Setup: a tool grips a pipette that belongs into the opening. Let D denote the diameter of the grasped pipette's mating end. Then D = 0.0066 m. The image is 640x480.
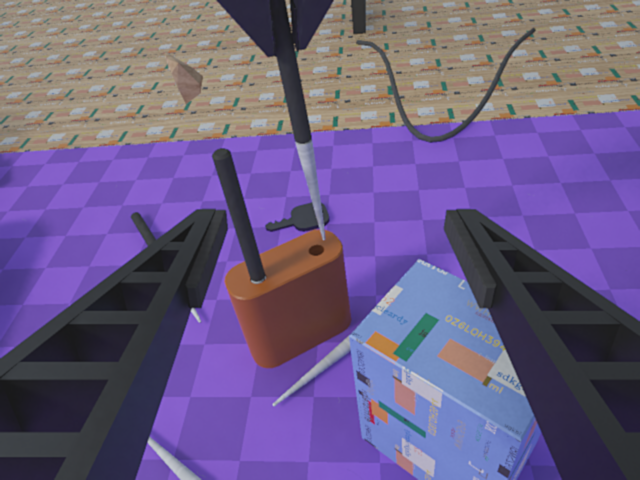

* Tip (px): (324, 239)
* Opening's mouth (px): (316, 250)
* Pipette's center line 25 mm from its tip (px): (314, 194)
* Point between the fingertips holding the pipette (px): (284, 47)
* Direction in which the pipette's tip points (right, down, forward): [0.16, 0.75, 0.64]
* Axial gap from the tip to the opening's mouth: 5.6 mm
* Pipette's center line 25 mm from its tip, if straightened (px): (317, 195)
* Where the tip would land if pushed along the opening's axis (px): (325, 247)
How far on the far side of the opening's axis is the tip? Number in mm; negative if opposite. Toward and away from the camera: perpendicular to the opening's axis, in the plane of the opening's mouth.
0.7
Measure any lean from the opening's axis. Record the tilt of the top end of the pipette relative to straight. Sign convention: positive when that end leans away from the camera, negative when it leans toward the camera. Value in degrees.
3°
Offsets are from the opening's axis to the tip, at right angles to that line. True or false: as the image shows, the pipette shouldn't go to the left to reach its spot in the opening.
False
